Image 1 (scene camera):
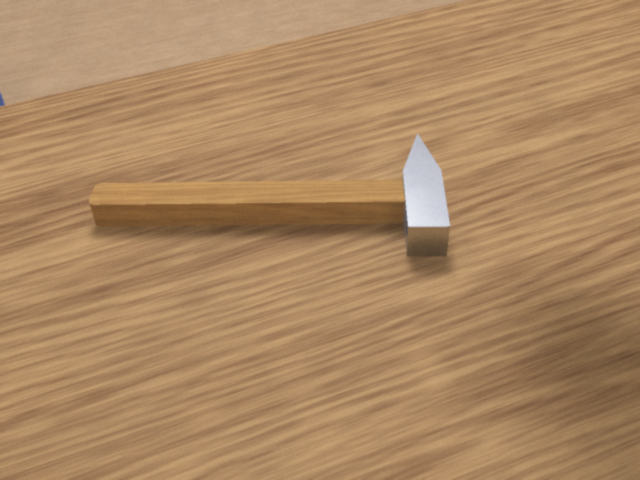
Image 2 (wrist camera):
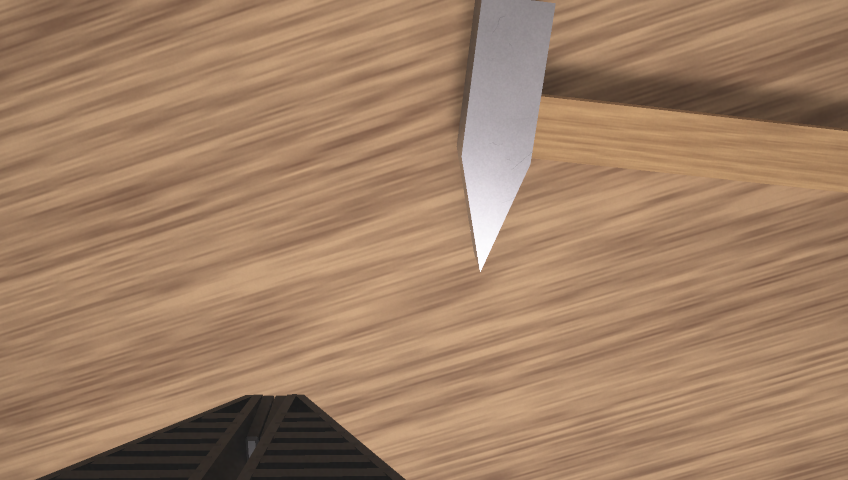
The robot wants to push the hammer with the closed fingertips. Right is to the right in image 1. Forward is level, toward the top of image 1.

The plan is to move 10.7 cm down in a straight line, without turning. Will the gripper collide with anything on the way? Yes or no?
No
